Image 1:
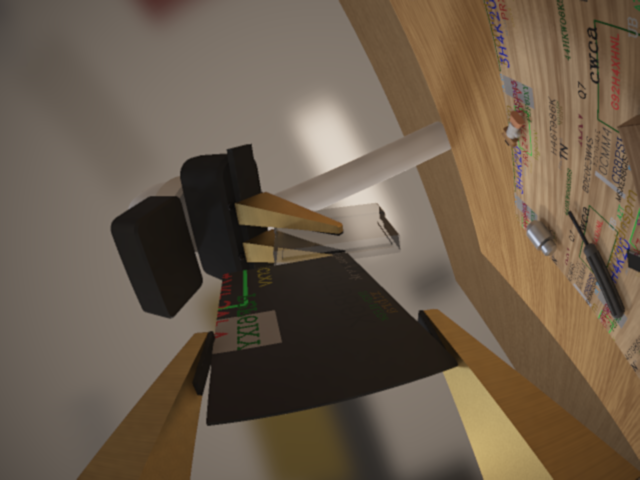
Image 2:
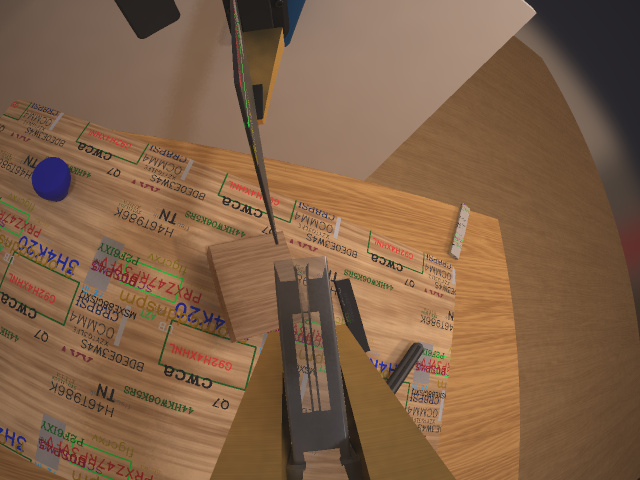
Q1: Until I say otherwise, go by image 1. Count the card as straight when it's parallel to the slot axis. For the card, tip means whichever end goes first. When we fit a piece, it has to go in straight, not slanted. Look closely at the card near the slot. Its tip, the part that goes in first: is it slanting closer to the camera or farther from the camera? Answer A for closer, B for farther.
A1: B

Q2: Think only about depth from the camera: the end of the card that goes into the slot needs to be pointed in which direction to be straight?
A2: Toward the camera

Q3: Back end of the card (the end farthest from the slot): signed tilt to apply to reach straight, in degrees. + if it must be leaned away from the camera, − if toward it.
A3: 6°

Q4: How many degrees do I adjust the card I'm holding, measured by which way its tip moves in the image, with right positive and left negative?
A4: 9°

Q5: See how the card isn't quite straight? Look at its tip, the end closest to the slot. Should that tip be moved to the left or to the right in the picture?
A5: Right

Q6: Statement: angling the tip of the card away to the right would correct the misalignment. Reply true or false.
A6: true

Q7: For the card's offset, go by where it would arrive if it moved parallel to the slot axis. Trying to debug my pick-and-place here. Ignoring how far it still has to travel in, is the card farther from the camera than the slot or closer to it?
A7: Closer

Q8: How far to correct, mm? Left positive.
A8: -24.0 mm

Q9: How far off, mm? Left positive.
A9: 24.0 mm

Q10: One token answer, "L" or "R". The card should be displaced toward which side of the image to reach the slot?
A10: R
